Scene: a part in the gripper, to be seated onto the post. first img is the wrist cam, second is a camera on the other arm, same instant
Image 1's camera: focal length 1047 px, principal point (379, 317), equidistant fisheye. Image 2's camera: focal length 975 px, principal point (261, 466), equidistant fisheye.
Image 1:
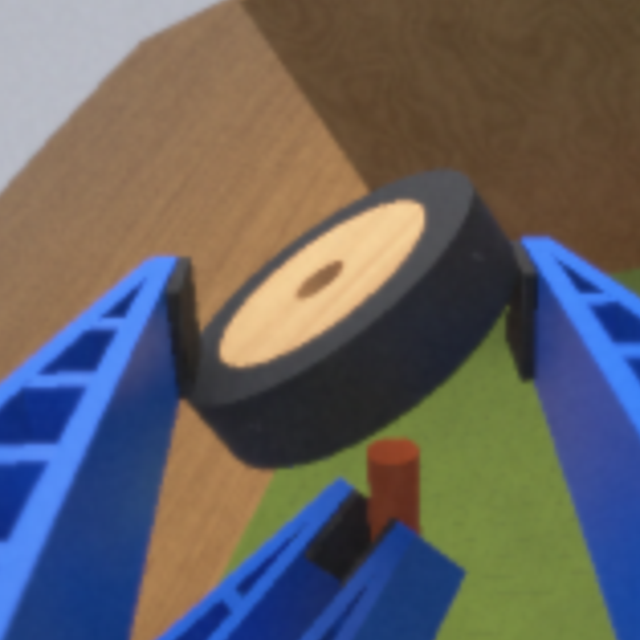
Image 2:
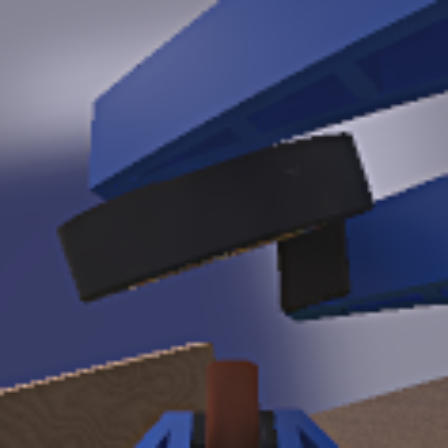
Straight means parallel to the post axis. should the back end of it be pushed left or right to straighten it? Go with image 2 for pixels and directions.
right
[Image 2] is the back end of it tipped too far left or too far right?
left
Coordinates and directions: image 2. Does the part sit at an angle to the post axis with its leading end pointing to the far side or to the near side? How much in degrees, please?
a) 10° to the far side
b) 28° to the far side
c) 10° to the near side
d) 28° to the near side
b
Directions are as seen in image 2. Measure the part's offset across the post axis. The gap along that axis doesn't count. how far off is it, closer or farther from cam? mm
closer, 3.5 mm
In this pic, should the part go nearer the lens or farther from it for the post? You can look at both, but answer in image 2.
Farther
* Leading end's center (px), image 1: (370, 346)
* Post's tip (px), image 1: (392, 450)
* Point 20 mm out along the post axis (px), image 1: (388, 341)
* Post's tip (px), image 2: (231, 368)
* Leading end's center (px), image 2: (228, 255)
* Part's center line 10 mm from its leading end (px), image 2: (210, 201)
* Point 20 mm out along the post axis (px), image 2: (228, 265)
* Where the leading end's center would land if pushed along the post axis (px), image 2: (231, 360)
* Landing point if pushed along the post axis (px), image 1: (375, 457)
